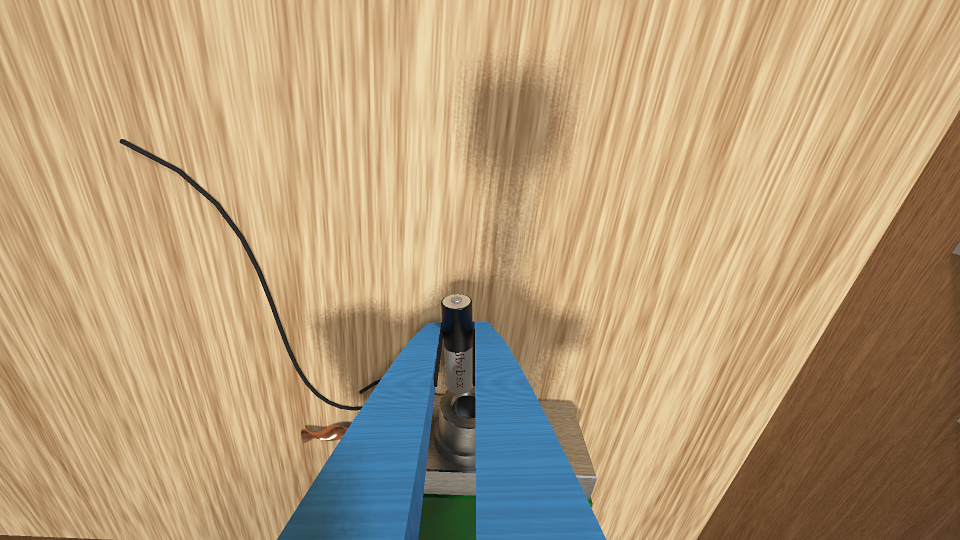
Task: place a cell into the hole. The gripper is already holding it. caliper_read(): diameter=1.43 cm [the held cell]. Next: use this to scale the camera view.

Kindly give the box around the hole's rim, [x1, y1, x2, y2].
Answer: [453, 393, 483, 416]

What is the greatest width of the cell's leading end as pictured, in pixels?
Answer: 28 px

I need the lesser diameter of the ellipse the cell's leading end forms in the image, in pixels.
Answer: 20 px

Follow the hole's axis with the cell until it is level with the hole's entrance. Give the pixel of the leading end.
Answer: (459,395)

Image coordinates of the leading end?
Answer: (460,384)

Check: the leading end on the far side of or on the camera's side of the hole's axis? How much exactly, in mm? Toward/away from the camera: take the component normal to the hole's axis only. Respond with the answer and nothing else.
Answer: far side, 5.9 mm

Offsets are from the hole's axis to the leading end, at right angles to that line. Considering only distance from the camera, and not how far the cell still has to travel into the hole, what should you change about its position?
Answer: Move it closer to the camera

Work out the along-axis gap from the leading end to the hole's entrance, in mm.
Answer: 7.4 mm

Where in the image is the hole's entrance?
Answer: (468,404)

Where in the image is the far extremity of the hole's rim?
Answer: (468,393)

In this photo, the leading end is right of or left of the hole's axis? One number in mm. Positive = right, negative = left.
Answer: -5.0

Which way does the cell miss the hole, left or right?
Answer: left

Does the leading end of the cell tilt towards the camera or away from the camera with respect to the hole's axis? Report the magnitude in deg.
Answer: 0°

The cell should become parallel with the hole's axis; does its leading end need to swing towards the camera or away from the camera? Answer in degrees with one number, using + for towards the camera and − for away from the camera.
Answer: 0

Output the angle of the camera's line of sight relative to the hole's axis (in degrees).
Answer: 44°

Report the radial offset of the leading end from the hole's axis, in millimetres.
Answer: 7.8 mm
